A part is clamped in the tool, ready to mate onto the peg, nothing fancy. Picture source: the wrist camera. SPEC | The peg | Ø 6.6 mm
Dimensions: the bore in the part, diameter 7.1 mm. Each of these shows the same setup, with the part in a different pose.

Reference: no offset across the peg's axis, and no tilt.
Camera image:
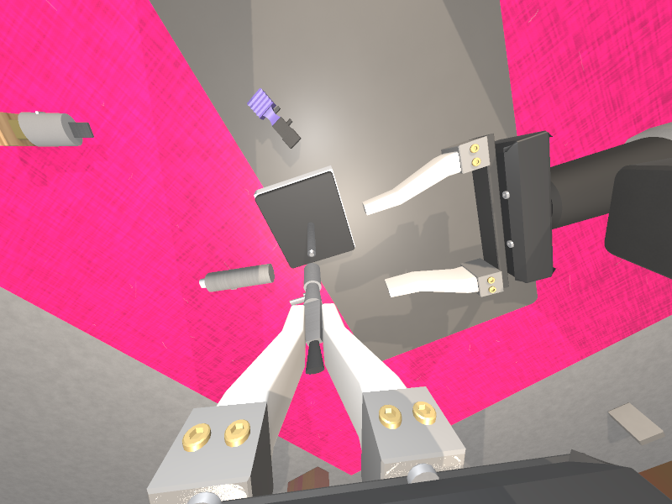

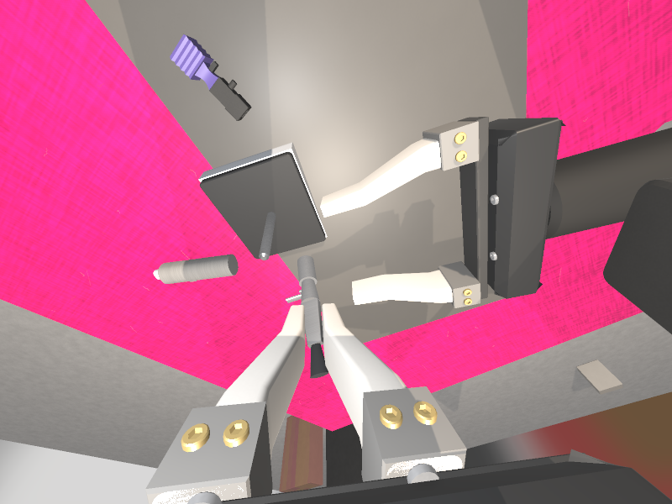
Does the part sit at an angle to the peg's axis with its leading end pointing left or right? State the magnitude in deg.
Left, 5°
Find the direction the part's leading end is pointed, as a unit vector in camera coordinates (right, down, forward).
[-0.18, -0.69, 0.70]

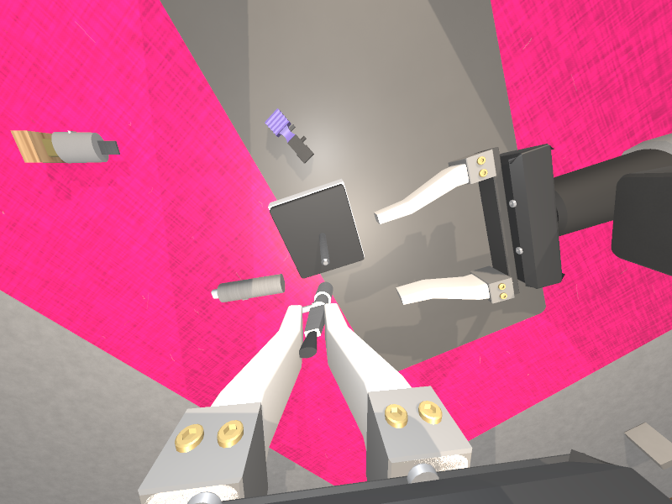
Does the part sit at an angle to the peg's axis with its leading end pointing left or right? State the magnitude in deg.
Right, 8°
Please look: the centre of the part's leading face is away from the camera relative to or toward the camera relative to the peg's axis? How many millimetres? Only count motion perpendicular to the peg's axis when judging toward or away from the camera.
Away, 9.2 mm
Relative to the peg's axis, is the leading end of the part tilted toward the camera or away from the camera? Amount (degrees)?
Away, 18°
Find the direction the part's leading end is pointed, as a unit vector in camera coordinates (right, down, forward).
[0.07, -0.22, 0.97]

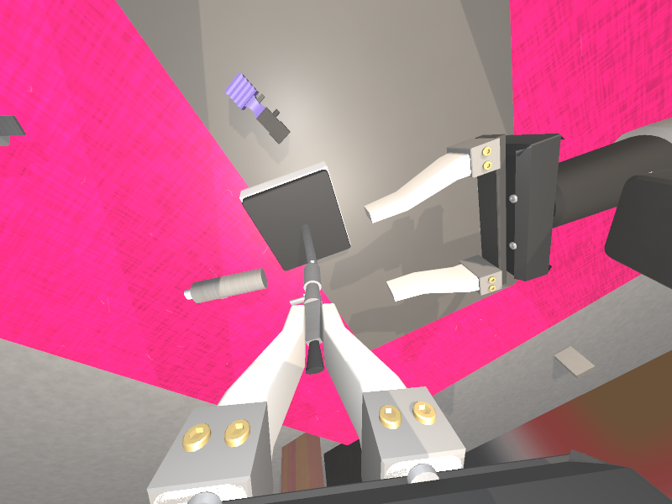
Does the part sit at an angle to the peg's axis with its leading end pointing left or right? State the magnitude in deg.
Right, 6°
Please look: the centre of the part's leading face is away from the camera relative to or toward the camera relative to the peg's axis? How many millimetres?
Toward, 0.2 mm
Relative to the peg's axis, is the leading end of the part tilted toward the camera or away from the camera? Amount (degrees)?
Away, 7°
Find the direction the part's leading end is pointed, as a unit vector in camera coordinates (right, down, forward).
[-0.10, -0.55, 0.83]

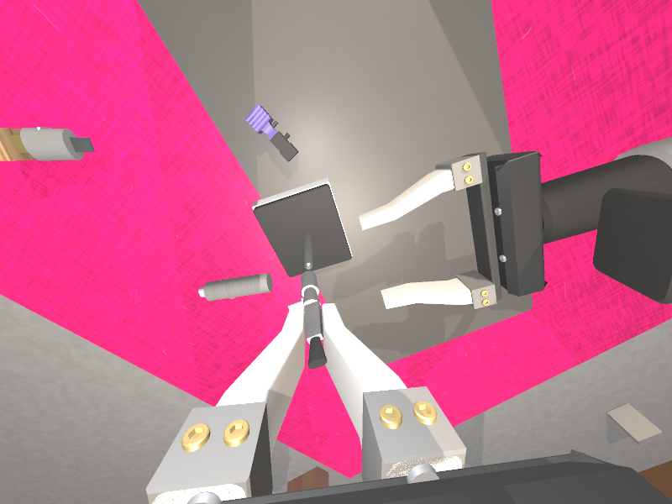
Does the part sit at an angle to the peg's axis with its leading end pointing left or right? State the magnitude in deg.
Left, 3°
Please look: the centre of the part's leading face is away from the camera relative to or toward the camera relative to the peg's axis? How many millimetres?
Toward, 3.1 mm
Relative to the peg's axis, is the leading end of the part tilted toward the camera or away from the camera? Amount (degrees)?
Away, 9°
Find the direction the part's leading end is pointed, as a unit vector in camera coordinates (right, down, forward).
[-0.16, -0.41, 0.90]

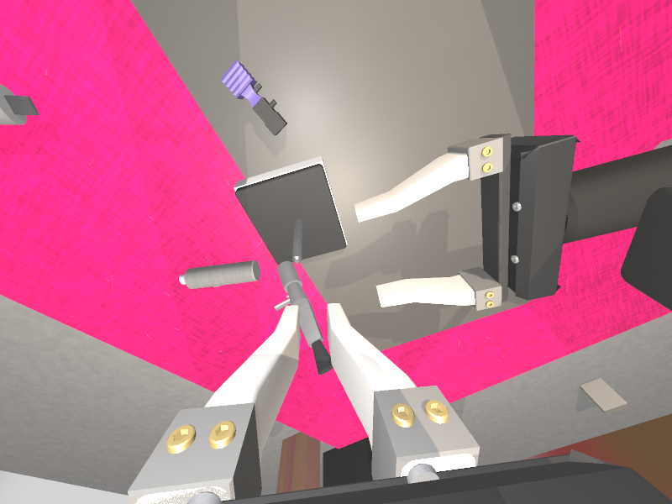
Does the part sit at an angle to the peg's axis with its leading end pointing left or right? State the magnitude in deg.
Left, 18°
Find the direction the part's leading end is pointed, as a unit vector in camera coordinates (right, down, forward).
[-0.41, -0.59, 0.69]

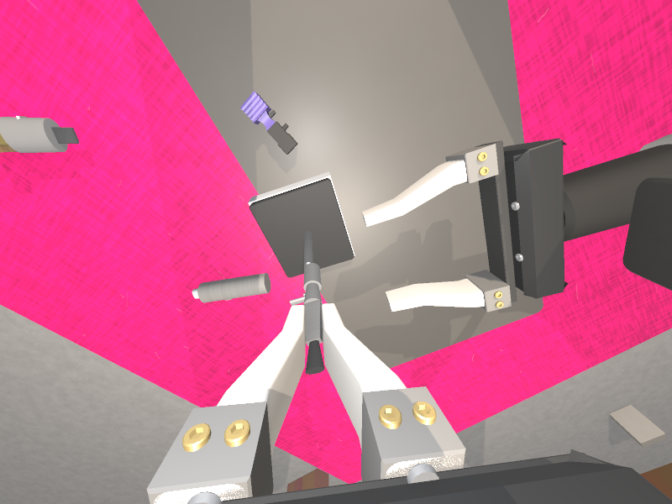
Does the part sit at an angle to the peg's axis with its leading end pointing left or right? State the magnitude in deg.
0°
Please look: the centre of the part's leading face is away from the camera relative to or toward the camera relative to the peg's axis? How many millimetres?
Toward, 2.3 mm
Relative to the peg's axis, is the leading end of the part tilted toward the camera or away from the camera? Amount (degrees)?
0°
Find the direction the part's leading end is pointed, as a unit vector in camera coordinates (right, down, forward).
[-0.10, -0.55, 0.83]

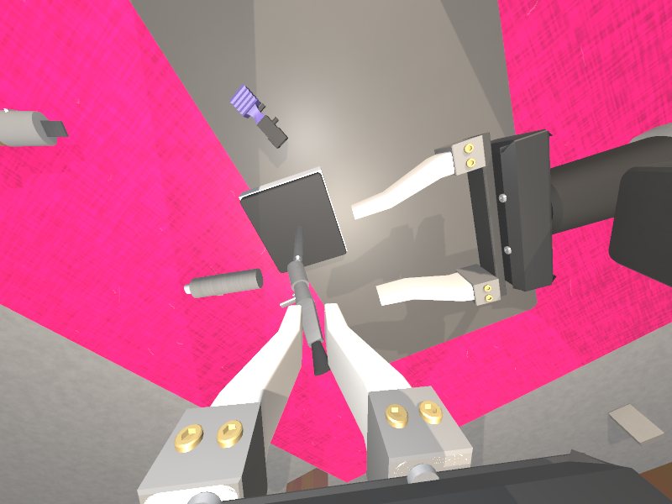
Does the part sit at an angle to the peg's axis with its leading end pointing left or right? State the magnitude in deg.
Left, 12°
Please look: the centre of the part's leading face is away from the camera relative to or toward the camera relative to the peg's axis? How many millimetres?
Toward, 1.8 mm
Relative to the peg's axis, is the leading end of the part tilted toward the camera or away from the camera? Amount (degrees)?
Toward, 3°
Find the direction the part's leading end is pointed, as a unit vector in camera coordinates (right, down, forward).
[-0.31, -0.60, 0.74]
